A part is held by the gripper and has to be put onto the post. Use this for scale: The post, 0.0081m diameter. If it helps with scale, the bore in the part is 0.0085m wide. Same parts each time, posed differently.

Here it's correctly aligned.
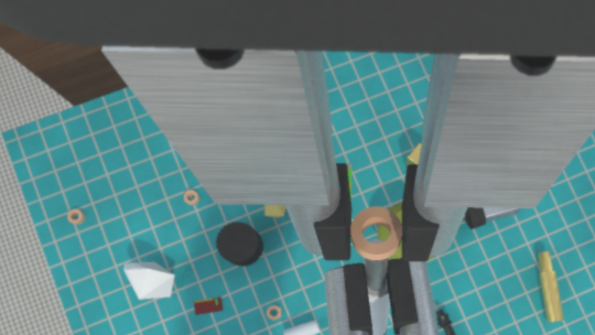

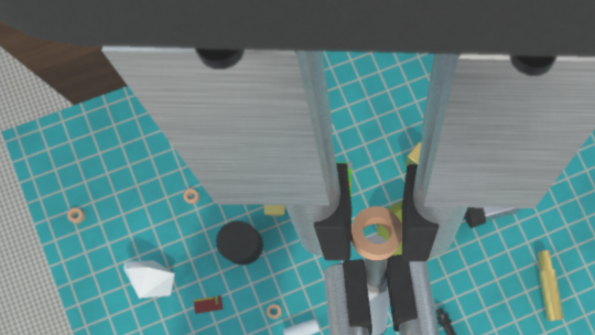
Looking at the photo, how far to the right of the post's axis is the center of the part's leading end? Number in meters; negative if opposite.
-0.0001
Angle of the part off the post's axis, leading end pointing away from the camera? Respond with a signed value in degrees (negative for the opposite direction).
1
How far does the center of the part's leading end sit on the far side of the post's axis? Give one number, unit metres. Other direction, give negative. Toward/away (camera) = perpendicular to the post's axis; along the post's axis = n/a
-0.0013
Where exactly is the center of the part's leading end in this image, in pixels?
(375, 236)

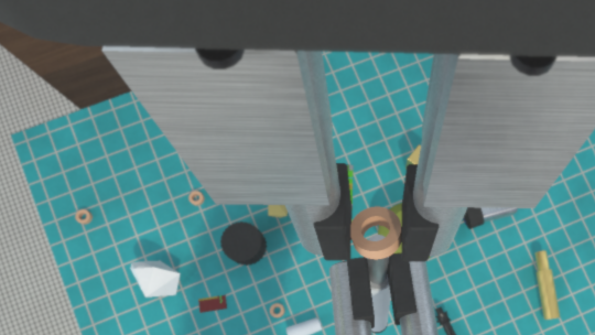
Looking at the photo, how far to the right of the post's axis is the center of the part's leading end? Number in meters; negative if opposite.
-0.0003
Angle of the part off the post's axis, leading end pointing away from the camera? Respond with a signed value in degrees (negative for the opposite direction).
-8
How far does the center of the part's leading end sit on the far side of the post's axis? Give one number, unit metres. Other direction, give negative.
-0.0063
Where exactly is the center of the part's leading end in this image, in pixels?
(377, 237)

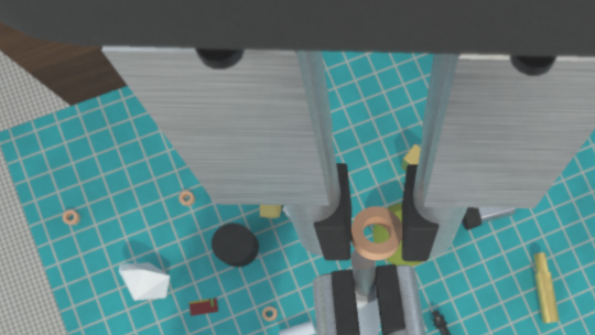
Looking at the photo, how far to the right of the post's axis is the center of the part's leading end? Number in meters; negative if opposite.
0.0041
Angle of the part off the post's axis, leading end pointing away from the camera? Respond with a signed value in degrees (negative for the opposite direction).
-1
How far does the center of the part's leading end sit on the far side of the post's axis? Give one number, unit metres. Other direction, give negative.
0.0021
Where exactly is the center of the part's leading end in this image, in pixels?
(375, 237)

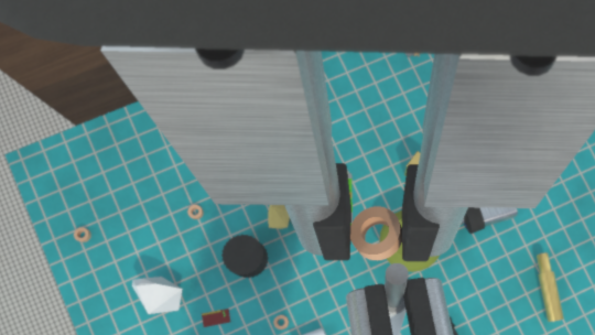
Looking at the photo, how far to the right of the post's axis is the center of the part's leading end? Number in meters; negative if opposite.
-0.0069
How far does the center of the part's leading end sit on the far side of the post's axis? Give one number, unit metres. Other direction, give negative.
0.0033
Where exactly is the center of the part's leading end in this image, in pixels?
(378, 236)

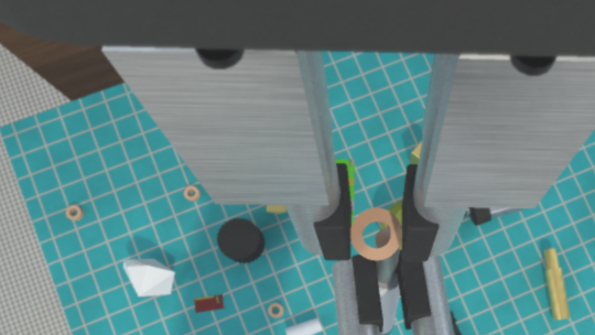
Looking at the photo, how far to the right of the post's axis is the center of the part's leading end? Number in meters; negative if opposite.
-0.0036
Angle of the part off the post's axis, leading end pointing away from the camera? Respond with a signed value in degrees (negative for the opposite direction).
17
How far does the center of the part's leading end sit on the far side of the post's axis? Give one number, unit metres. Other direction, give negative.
-0.0002
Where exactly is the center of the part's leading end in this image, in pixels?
(376, 235)

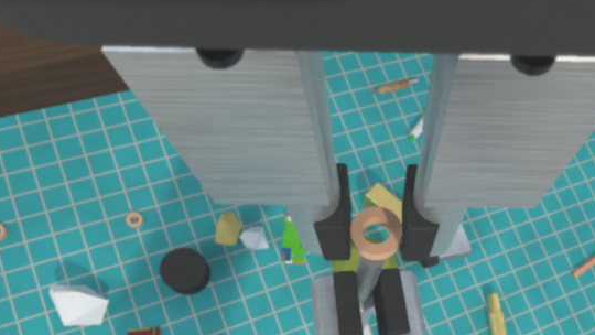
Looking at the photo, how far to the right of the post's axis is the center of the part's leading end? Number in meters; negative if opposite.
-0.0009
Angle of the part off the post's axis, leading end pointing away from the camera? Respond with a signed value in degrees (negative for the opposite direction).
8
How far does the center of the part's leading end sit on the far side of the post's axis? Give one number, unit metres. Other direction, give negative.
0.0015
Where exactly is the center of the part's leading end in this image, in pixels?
(376, 237)

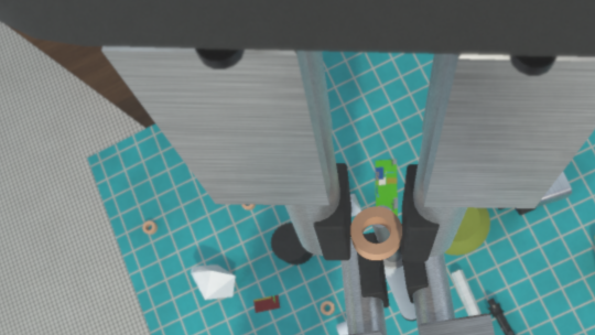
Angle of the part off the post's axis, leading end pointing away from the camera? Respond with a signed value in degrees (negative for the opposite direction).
3
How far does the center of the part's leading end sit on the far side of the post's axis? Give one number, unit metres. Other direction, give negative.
-0.0120
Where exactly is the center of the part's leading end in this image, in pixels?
(376, 237)
